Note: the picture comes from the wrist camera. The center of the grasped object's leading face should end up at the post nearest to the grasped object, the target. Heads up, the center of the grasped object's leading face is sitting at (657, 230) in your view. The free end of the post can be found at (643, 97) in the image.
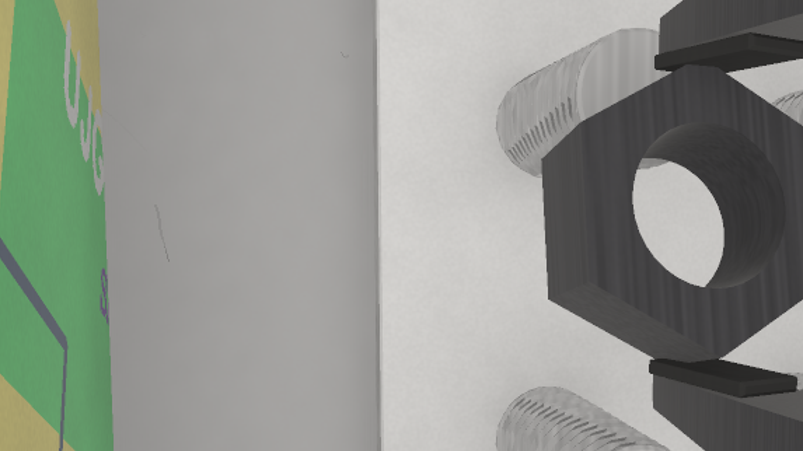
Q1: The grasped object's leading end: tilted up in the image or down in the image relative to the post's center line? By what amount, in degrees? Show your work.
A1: Leading end at (657, 230)
10 mm back along its center line: (687, 216)
If it were straight, that would be at (687, 232)
The difference has a component of 16.0 px up in the image
At about 7.86 px/mm, that's 16.0 / 7.86 = 2.0 mm
Its tail end leans asin(2.0 / 10) = 12° that way, so its leading end points down in the image
So: Down, 12°

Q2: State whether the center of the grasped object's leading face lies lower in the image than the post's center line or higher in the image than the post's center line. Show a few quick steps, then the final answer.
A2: Leading end at (657, 230), post at (643, 97)
Gap along the axis ≈ 3.9 mm
Pushed straight on, it lands at (647, 230)
Its miss has a component of 131.9 px down in the image
Scale that way ≈ 7.23 px/mm
Offset = 131.9 / 7.23 = 18.2 mm
So: Lower

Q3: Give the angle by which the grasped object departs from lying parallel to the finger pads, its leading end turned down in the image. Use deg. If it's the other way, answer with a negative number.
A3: +12

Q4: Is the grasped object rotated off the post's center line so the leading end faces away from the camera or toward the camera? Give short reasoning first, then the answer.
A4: If it were straight, the grasped object would be seen about 22° from end-on
It's seen about 25° from end-on
Its tail end leans 25 - 22 = 3° away from the camera, so its leading end points toward the camera
So: Toward

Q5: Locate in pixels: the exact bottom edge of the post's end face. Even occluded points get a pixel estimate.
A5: (651, 163)

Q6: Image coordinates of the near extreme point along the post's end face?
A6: (582, 103)

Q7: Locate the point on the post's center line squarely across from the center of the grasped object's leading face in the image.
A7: (654, 94)
